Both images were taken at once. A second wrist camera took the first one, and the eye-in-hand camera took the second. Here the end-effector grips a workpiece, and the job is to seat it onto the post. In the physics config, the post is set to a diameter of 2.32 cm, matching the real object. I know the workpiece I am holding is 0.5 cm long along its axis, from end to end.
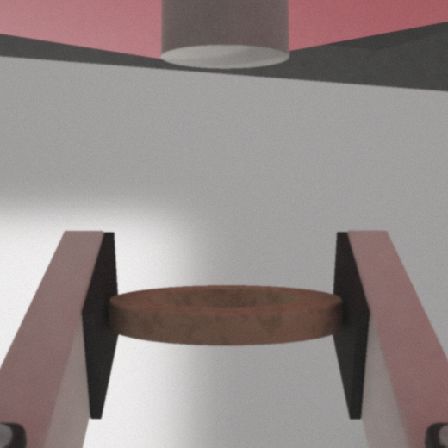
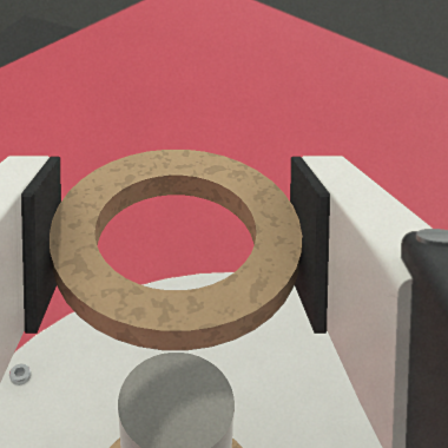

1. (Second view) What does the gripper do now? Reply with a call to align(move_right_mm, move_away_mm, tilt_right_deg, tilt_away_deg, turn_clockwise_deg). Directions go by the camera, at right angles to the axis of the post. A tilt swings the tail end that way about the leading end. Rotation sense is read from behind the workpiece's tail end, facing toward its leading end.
align(0.1, -0.1, 0, 0, 0)
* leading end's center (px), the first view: [225, 297]
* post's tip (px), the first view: [225, 57]
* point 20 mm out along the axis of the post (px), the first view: [225, 168]
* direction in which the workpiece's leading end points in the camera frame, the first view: [0.00, -1.00, 0.08]
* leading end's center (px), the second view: [175, 248]
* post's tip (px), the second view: [176, 401]
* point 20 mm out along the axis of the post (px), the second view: [176, 336]
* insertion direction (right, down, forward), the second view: [0.00, 0.83, 0.56]
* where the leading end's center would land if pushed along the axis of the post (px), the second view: [175, 401]
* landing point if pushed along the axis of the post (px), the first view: [225, 57]
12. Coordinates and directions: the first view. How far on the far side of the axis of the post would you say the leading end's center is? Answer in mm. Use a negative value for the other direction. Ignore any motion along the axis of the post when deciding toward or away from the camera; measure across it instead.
0.1
